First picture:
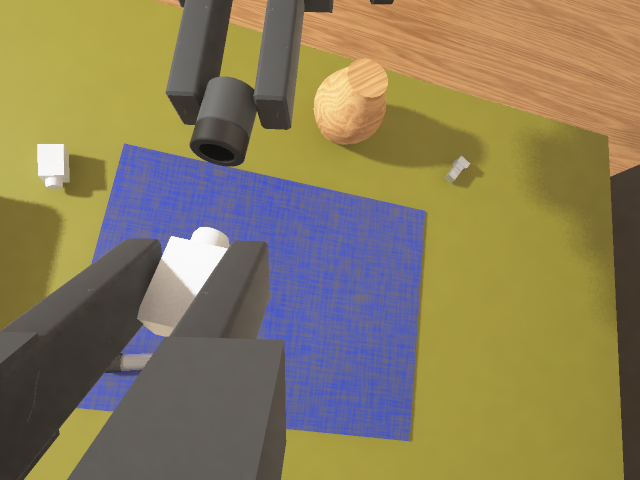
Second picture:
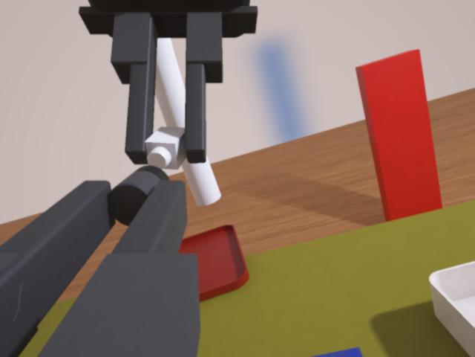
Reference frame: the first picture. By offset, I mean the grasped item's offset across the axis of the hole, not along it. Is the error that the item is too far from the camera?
No
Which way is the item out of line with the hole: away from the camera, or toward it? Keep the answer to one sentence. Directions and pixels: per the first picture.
It is out of line toward the camera.
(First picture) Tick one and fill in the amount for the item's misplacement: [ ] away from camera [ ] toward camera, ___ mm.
Toward camera, 4.8 mm
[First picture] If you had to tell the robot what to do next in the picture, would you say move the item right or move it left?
I'd say move it left.
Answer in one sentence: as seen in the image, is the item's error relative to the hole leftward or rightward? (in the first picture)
Its error is rightward.
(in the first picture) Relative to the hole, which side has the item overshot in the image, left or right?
Right
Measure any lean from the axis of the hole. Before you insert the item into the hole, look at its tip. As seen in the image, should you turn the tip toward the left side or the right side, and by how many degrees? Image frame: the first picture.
The left side, 6 degrees
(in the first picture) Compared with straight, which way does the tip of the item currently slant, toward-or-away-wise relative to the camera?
Away from the camera
